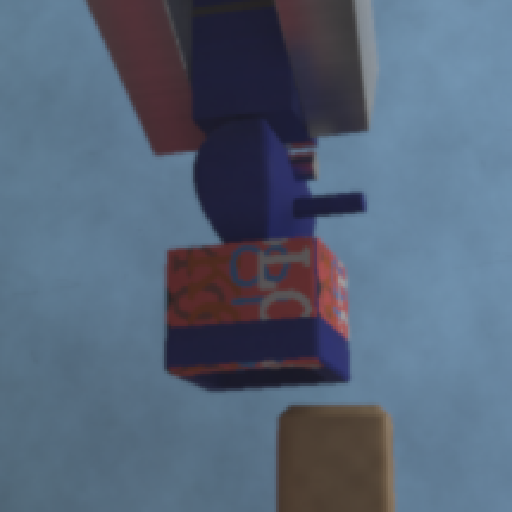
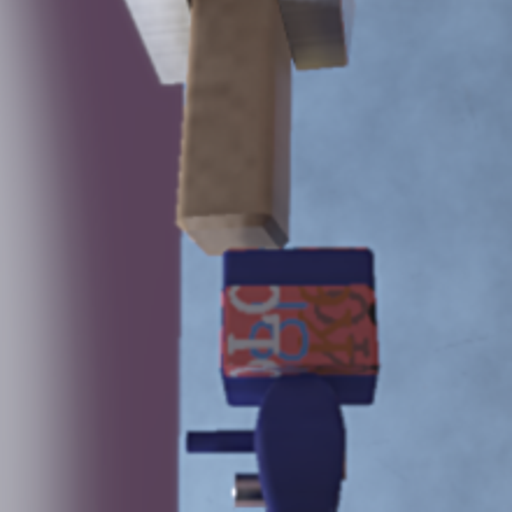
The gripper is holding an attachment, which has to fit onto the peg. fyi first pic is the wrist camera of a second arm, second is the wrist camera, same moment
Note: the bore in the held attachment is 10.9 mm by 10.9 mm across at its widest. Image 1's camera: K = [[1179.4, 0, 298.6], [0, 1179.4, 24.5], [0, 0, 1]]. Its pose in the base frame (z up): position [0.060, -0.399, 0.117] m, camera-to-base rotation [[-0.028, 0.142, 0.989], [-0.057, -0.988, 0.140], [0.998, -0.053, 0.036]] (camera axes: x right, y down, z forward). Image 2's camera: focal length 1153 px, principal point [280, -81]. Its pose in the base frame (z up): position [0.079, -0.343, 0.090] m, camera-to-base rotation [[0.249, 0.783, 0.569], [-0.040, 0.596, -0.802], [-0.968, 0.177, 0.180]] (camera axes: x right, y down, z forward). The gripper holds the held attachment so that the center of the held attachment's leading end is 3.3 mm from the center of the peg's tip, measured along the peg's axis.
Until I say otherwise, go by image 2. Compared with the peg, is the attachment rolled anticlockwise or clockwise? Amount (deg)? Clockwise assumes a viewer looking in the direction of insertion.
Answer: clockwise, 12.9°
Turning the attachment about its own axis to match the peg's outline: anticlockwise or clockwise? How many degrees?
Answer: anticlockwise, 12.9°
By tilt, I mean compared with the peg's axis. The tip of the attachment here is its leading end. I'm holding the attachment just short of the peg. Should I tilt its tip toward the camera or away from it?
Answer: Toward the camera.
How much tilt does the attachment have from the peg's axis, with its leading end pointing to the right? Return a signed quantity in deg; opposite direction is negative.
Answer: -1.2
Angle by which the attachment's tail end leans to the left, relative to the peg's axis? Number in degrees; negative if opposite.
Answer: -1.2
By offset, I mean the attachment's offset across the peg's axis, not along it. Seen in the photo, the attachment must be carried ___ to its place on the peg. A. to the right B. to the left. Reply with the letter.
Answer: B
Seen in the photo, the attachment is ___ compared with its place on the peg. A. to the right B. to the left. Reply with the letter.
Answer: A
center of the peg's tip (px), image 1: [333, 412]
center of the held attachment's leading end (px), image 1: [261, 377]
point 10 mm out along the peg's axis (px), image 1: [331, 302]
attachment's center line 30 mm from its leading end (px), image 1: [256, 80]
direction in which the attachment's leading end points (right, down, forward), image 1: [0.03, 0.91, -0.42]
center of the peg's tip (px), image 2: [233, 241]
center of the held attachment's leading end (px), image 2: [298, 273]
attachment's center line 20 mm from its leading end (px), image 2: [301, 489]
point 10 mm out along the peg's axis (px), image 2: [229, 341]
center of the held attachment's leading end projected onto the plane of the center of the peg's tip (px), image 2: [298, 241]
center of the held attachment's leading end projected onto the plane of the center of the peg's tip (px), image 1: [260, 414]
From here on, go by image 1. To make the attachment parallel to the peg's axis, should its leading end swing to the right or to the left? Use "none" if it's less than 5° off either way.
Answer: none
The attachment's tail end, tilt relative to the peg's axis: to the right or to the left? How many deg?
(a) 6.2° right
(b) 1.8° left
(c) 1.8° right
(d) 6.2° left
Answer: b
